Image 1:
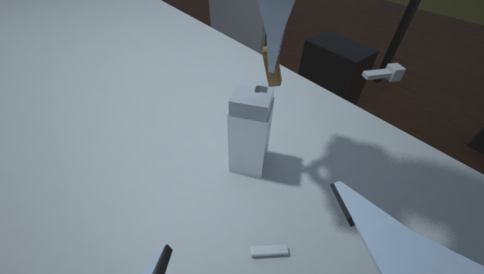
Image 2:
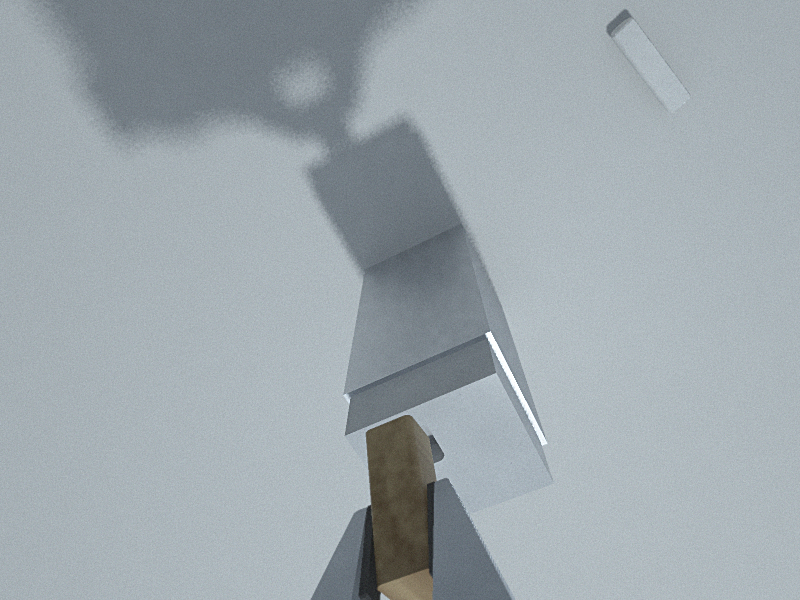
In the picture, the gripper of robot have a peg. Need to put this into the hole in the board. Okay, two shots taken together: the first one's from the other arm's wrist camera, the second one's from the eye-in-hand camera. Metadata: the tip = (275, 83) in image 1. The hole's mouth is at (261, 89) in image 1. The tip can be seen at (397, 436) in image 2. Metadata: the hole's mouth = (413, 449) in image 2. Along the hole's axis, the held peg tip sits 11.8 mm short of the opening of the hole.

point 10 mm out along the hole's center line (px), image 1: (262, 81)
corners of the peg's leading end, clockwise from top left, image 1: (270, 80), (282, 79), (280, 85), (268, 87)
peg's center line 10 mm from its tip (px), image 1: (273, 74)
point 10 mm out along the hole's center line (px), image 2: (414, 475)
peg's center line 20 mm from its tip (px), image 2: (407, 510)
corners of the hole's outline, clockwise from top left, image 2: (380, 440), (425, 422), (447, 458), (403, 475)
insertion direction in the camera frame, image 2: [0.01, -0.43, 0.90]
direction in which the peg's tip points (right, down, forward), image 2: [-0.11, -0.62, 0.77]
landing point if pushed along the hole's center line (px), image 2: (398, 407)
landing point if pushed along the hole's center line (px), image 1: (273, 92)
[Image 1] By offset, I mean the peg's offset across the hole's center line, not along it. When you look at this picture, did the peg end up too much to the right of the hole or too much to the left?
right
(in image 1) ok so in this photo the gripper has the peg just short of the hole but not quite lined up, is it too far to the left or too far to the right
too far to the right
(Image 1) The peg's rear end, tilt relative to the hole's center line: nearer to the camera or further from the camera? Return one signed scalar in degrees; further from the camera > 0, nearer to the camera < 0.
2
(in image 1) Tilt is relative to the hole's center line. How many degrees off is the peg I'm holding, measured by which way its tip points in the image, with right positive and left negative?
15°
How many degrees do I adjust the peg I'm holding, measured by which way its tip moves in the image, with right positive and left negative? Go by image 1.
-15°
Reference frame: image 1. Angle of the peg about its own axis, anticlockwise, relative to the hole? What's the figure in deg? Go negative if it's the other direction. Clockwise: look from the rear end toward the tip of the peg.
0
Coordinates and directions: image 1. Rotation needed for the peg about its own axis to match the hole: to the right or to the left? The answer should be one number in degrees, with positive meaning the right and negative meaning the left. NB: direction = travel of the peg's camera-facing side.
0
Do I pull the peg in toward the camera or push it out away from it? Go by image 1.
Push it out away from the camera, 4.1 mm.
